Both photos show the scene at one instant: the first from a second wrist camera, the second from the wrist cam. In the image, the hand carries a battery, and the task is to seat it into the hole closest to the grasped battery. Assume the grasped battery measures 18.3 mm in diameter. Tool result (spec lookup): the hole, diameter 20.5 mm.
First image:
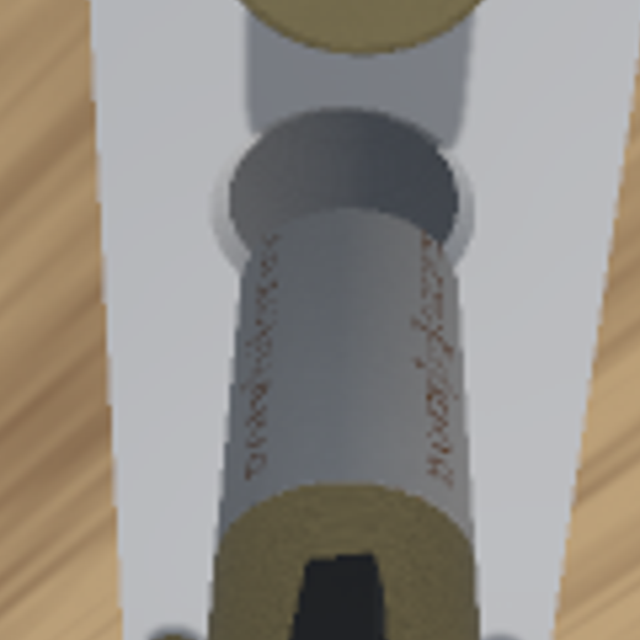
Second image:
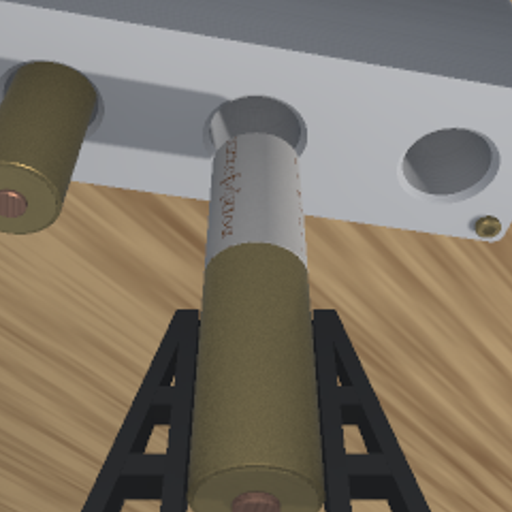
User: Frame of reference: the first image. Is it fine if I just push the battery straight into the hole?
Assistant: Yes. It's lined up and straight, so slide it straight in.

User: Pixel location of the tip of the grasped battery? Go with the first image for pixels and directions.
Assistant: (349,291)

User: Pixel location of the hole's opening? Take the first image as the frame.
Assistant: (343,214)

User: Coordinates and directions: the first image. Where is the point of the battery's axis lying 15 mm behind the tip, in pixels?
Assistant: (347,423)

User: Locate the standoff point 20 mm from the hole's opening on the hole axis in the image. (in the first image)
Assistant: (339,376)

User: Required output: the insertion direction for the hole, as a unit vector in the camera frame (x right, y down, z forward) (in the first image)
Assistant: [0.00, -0.53, 0.84]

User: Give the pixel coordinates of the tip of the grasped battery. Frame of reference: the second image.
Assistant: (256,165)

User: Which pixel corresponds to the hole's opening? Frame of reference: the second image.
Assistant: (255,137)

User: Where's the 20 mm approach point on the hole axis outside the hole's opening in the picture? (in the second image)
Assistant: (254,202)

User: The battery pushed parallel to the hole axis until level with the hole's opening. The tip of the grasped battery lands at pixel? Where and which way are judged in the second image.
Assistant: (256,134)

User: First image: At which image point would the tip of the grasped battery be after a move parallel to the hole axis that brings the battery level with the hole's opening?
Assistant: (350,215)
